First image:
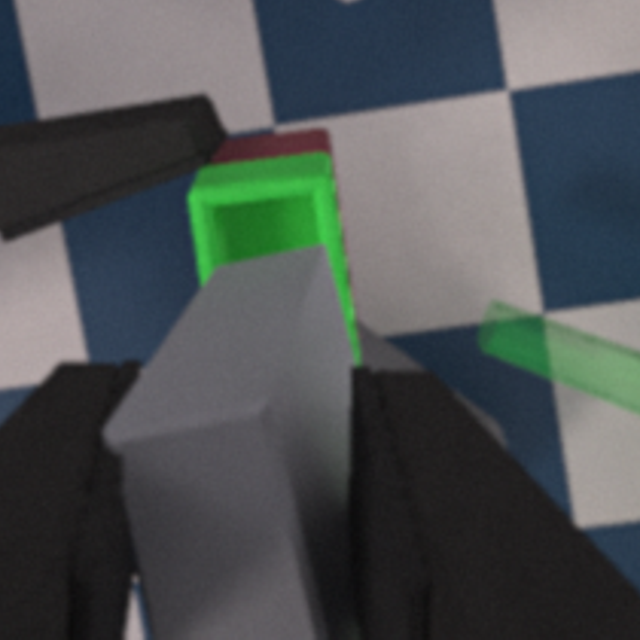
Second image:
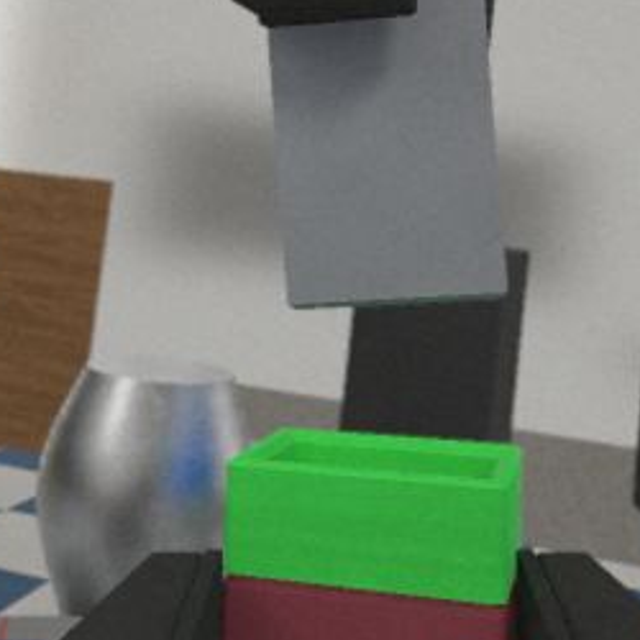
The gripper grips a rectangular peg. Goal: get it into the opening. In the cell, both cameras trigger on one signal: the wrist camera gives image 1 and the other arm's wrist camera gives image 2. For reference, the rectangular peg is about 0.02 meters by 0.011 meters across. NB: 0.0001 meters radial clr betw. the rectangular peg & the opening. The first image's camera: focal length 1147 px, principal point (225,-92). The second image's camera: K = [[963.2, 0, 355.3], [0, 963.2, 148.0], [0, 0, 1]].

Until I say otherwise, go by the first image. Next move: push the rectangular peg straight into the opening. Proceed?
Not yet. Swing the rectangular peg's tail end 6° right and 3° away from the camera, pivoting on its tip. Roll it 7° clockwise, as seen from its tail end. Move the rectangular peg 2.6 mm left and 0.7 mm toward the camera. Then push it straight in.

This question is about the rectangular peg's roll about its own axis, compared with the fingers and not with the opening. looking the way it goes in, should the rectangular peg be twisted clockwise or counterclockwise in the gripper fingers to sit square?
clockwise
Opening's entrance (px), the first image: (275,293)
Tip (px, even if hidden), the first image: (296,356)
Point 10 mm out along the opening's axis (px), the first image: (271,329)
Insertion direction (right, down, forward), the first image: [0.08, -0.03, 1.00]
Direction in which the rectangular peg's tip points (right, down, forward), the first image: [0.18, 0.04, 0.98]
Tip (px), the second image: (401,296)
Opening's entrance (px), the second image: (380,452)
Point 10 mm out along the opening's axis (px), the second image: (382,342)
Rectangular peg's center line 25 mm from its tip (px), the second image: (381,37)
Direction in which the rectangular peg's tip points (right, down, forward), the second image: [0.08, 1.00, -0.02]
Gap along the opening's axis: 14.2 mm
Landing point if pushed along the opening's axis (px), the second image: (398,447)
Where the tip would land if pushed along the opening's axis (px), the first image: (299,302)

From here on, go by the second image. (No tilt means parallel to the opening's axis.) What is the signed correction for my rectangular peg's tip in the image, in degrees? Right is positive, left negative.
-5°
